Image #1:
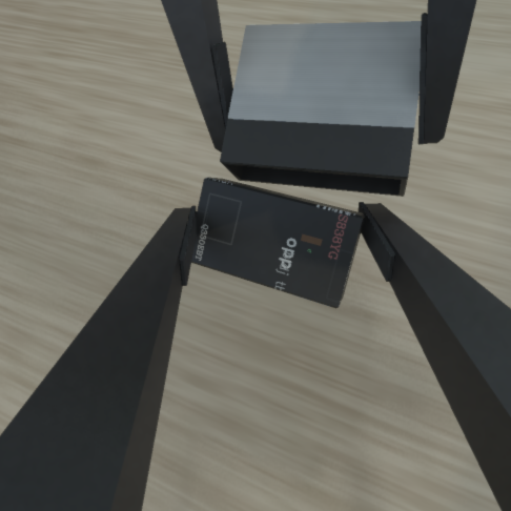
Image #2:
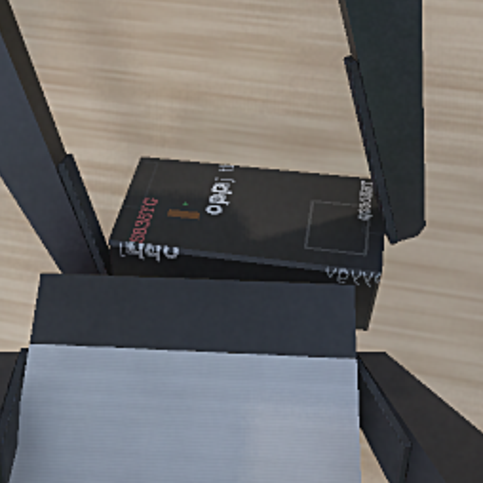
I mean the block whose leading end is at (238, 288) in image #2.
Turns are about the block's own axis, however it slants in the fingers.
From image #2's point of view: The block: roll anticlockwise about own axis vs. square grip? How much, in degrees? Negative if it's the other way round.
-18
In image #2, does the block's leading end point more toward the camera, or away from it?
Toward
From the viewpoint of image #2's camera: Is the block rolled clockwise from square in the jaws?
Yes
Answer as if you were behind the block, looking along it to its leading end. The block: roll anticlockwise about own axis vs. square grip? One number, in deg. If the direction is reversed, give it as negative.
18
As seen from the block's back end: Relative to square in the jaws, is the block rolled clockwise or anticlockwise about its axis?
Anticlockwise
